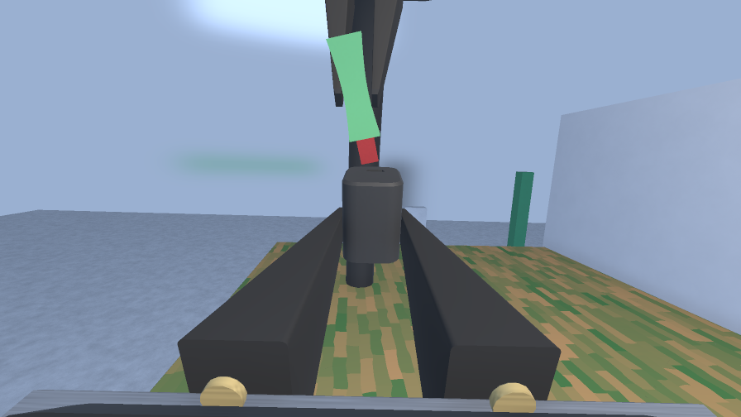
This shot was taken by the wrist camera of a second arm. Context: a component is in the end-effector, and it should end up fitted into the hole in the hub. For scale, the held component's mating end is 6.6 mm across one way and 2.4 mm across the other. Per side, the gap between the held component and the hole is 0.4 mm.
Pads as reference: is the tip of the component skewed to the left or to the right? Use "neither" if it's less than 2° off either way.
right
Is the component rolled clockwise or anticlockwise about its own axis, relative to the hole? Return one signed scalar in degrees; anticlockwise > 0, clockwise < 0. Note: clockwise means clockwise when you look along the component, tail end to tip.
0
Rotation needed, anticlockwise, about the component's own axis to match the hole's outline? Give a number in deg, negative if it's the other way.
0
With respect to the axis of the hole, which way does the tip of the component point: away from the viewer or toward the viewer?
away
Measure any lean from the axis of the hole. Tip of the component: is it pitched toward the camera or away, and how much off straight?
Away, 5°
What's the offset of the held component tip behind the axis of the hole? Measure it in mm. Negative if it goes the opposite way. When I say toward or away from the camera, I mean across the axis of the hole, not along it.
-2.3
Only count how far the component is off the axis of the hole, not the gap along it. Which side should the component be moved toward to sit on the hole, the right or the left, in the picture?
right
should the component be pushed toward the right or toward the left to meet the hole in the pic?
toward the right
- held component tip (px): (370, 162)
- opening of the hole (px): (375, 170)
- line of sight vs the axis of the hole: 77°
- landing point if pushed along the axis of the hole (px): (369, 171)
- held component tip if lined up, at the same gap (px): (375, 161)
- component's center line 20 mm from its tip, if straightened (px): (371, 106)
